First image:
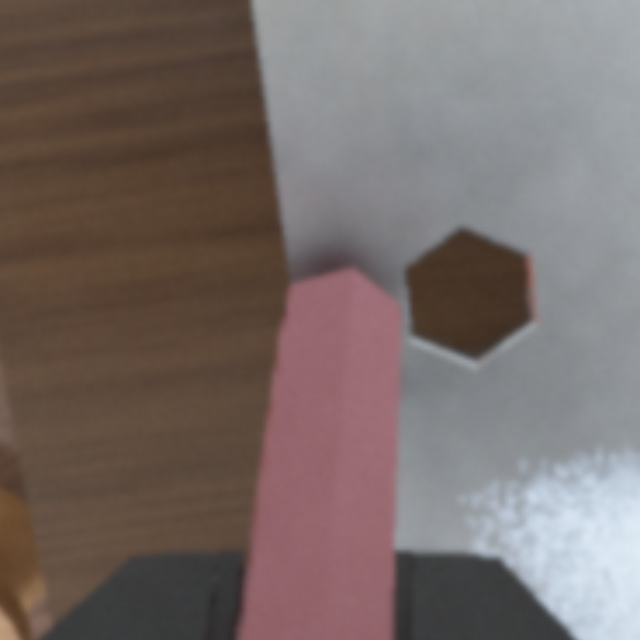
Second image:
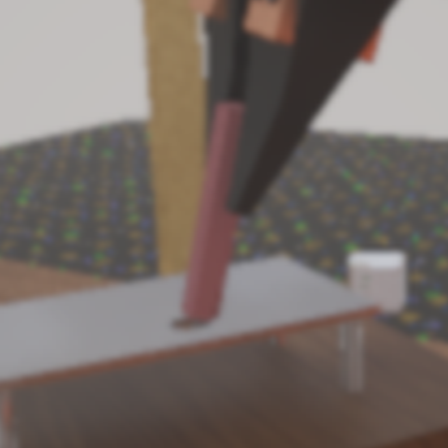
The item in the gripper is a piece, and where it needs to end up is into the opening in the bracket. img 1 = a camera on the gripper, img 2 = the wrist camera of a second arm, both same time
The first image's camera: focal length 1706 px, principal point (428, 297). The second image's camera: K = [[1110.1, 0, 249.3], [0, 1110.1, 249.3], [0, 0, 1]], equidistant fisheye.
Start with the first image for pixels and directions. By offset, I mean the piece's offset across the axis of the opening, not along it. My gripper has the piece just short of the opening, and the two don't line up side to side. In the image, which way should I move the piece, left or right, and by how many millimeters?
Right, 9.7 mm
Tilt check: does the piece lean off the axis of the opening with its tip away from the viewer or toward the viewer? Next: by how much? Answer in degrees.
toward, 12°
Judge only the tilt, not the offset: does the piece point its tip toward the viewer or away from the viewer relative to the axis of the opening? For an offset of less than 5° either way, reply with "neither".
toward
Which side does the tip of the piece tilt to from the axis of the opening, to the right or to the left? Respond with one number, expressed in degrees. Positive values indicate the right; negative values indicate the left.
7
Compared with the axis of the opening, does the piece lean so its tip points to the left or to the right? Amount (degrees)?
right, 7°
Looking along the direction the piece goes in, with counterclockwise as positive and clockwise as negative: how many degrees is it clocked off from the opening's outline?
-19°
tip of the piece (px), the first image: (340, 322)
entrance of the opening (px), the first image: (469, 297)
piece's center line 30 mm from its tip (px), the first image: (315, 597)
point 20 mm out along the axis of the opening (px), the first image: (500, 391)
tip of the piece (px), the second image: (200, 314)
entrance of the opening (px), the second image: (189, 323)
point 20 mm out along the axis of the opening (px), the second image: (183, 242)
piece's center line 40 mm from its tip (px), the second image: (231, 144)
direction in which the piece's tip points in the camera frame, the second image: [-0.18, 0.95, 0.25]
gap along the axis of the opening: 5.2 mm
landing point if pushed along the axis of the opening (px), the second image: (201, 335)
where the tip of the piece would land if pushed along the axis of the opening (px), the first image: (338, 300)
